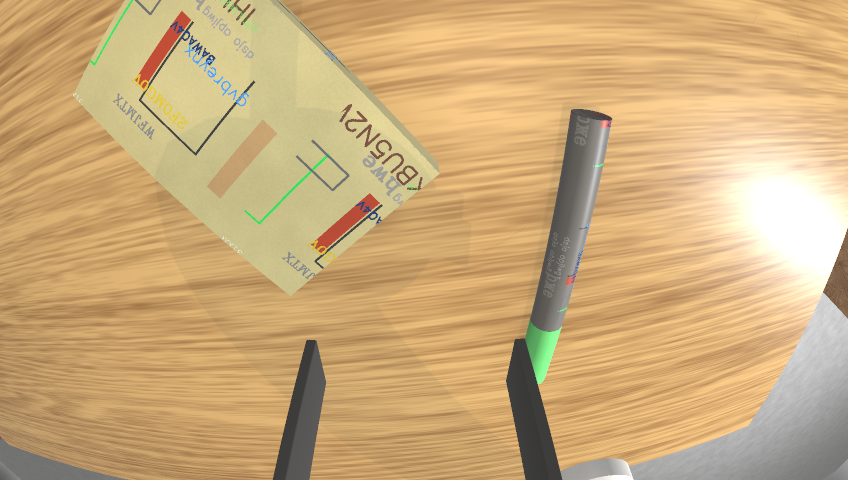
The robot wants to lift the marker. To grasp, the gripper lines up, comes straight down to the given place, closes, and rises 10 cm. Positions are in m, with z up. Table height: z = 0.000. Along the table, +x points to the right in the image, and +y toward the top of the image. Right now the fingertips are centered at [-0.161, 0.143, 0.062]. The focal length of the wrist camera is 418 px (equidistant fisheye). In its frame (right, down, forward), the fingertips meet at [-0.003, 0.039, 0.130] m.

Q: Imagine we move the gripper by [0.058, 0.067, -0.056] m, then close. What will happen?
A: It's held firmly, and lifts cleanly.

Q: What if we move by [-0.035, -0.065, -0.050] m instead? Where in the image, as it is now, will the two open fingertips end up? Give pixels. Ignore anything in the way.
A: [291, 372] and [407, 375]

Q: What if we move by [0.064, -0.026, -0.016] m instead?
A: [501, 373] and [636, 361]
